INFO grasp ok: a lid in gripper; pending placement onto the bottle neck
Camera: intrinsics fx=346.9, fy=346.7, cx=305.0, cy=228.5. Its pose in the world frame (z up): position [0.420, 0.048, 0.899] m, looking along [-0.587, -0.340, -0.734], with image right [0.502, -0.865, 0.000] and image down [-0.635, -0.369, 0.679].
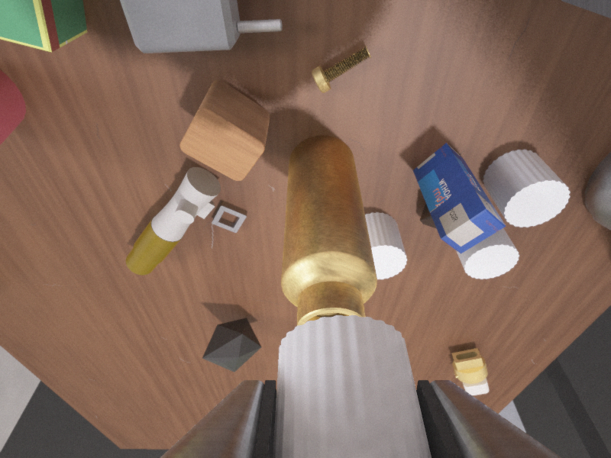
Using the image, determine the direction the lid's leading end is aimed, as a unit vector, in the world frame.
[0.00, 0.00, -1.00]

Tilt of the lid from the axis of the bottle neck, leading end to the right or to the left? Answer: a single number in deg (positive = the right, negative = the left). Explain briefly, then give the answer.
Leading end at (341, 350)
20 mm back along its center line: (348, 438)
If it were straight, that would be at (348, 439)
The difference has a component of 0.1 px to the left
At about 4.77 px/mm, that's 0.1 / 4.77 = 0.0 mm
Its back end leans asin(0.0 / 20) = 0° that way
Answer: 0

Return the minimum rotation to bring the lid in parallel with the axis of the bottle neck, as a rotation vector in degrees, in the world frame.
[0, 0, 0]

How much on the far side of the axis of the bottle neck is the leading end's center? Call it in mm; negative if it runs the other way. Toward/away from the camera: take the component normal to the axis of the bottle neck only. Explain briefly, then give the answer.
Leading end at (341, 350), bottle neck at (331, 328)
Gap along the axis ≈ 22.3 mm
Pushed straight on, it lands at (336, 280)
Its miss has a component of 47.7 px nearer to the camera
Scale that way ≈ 1.78 px/mm
Offset = 47.7 / 1.78 = 26.8 mm
Answer: -26.8

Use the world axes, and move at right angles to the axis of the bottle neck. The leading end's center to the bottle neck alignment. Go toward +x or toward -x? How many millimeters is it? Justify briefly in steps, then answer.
Move to the right ≈ -2.5 mm, along [0.58, -0.81, 0.00]
Move further from the camera ≈ 26.8 mm, along [-0.81, -0.58, 0.00]
x: -2.5 × 0.58 + 26.8 × -0.81 = -23.2 mm
Answer: -x, 23.2 mm

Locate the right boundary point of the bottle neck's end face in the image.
(365, 327)

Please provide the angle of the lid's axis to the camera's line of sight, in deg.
62 degrees

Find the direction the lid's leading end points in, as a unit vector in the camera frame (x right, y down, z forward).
[0.00, -0.68, 0.73]
